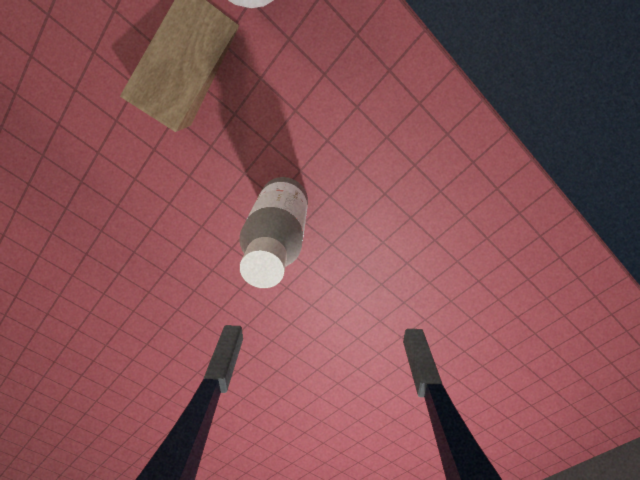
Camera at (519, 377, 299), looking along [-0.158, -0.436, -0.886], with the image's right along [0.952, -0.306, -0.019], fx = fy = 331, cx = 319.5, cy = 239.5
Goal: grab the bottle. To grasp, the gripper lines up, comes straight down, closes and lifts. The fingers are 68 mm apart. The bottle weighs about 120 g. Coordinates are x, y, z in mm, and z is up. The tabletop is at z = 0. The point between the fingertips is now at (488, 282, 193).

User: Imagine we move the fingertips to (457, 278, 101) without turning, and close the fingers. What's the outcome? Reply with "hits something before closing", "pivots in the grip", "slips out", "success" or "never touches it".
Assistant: success

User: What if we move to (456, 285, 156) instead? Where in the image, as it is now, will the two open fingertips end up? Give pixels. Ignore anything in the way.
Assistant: (201, 292) and (329, 294)

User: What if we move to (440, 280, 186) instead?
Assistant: (154, 346) and (298, 349)
